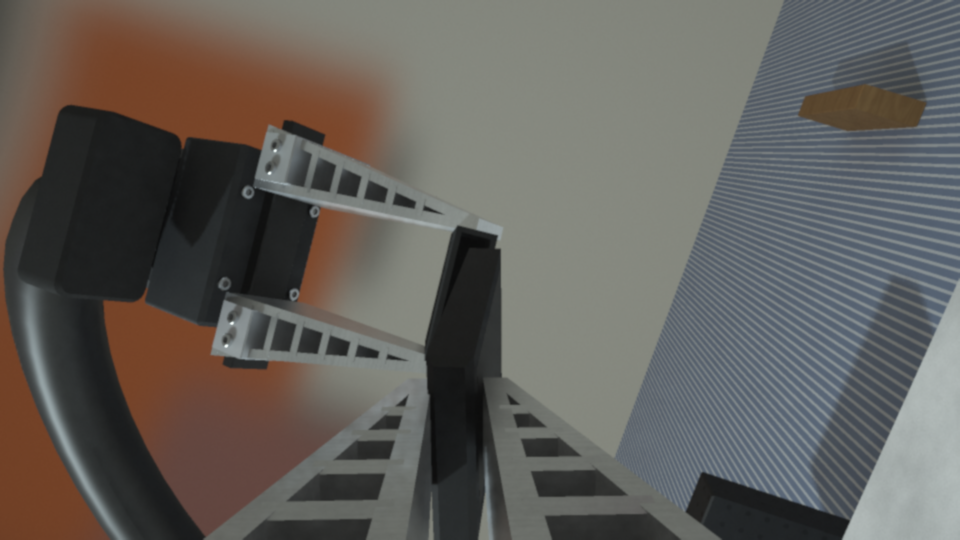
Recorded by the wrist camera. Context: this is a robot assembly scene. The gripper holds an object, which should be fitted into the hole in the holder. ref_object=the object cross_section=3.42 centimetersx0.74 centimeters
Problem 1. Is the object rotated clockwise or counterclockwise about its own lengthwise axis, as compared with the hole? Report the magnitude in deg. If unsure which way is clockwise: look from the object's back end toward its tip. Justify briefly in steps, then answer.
Across its tip, its midline runs from (476,314) to (496,314)
Matched to the hole, that would run from (476,312) to (496,317)
So it's rolled about 14° counterclockwise
Answer: 14 degrees counterclockwise
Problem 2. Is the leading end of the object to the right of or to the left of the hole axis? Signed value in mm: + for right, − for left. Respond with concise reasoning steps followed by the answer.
Tip at (486,314), hole at (461,297)
Gap along the axis ≈ 23.5 mm
Pushed straight in, it lands at (479,308)
Its miss has a component of 17.4 px right
Scale that way ≈ 3.62 px/mm
Offset = 17.4 / 3.62 = 4.8 mm
Answer: 4.8
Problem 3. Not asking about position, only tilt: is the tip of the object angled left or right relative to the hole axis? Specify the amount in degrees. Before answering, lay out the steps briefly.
Tip at (486,314)
50 mm back along its center line: (460,422)
If it were straight, that would be at (512,334)
The difference has a component of 50.4 px left
At about 5.82 px/mm, that's 50.4 / 5.82 = 8.7 mm
Its back end leans asin(8.7 / 50) = 10° that way, so its tip points right
Answer: 10 degrees right
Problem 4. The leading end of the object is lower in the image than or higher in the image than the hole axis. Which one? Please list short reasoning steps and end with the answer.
Tip at (486,314), hole at (461,297)
Gap along the axis ≈ 23.5 mm
Pushed straight in, it lands at (479,308)
Its miss has a component of 11.2 px toward the bottom of the picture
Scale that way ≈ 3.63 px/mm
Offset = 11.2 / 3.63 = 3.1 mm
Answer: lower
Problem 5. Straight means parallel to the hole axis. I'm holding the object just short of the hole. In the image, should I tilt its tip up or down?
Down
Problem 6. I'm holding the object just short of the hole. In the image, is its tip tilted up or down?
Up
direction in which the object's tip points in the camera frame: [0.10, -0.30, 0.95]
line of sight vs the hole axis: 4 degrees
